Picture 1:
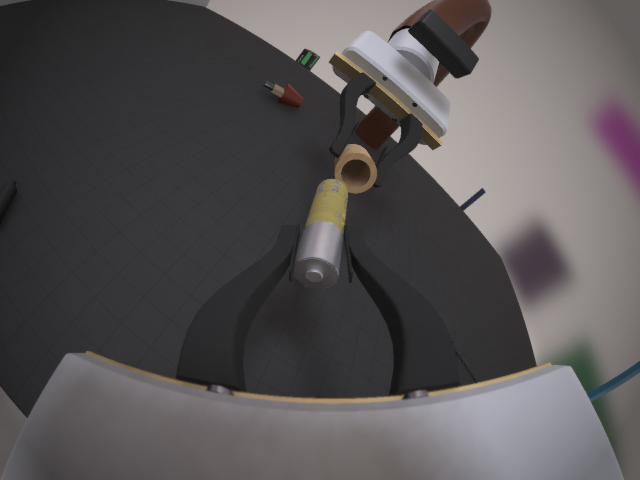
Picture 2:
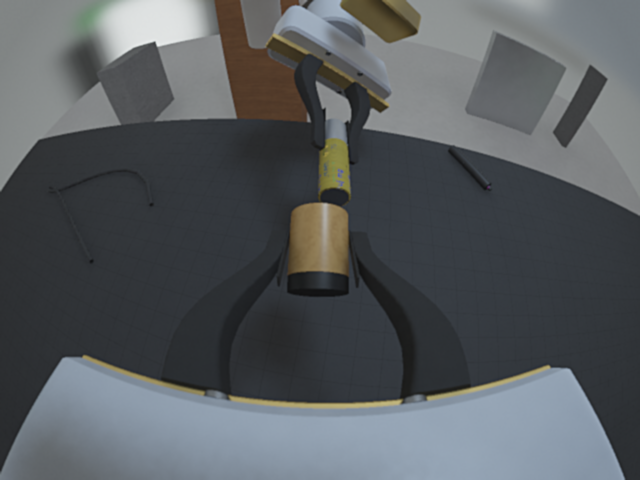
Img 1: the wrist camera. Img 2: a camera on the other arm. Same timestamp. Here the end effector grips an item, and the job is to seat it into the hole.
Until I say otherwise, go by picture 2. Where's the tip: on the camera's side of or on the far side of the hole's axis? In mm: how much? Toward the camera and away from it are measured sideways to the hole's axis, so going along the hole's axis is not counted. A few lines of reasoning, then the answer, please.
Picture 2: tip at [334, 198], hole at [319, 216]
Picture 1: tip at [332, 192], hole at [355, 173]
Let g be the gap along the axis, d the offset away from picture 2's camera, and s the offset to the right in picture 2
s ≈ 7.6 mm
In picture 2 it looks 10.4 mm out along the axis: 0.91 g - 0.42 d + 0.01 s = 10.4
In picture 1 it looks -16.2 mm across the axis (right is positive): -0.84 d - 0.54 s = -16.2
Solving: g = 18.0 mm, d = 14.4 mm
Final answer: 14.4 mm to the far side

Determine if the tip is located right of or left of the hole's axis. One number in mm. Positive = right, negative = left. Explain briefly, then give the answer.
Tip at [334, 198], hole at [319, 216]
Gap along the axis ≈ 18.0 mm
Pushed straight in, it lands at [334, 227]
Its miss has a component of 15.1 px right
Scale that way ≈ 1.98 px/mm
Offset = 15.1 / 1.98 = 7.6 mm
Final answer: 7.6

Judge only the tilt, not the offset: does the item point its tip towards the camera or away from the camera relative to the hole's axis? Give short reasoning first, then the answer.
Tip at [334, 198]
50 mm back along its center line: [333, 141]
If it were straight, that would be at [333, 132]
The difference has a component of 8.2 px away from the camera
At about 0.98 px/mm, that's 8.2 / 0.98 = 8.4 mm
Its rear end leans asin(8.4 / 50) = 10° that way, so its tip points towards the camera
Final answer: towards

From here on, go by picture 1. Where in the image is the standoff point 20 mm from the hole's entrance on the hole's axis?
[359, 184]

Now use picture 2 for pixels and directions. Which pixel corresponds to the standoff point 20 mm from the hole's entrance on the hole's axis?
[320, 181]

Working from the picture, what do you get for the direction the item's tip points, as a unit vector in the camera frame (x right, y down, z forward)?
[-0.02, 0.86, -0.51]

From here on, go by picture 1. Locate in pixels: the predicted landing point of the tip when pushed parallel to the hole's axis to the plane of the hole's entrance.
[332, 182]

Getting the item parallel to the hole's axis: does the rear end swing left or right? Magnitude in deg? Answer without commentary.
7° right

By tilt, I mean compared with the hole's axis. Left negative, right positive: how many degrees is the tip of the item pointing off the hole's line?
7°

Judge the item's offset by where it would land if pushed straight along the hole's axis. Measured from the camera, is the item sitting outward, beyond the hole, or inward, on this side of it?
Outward
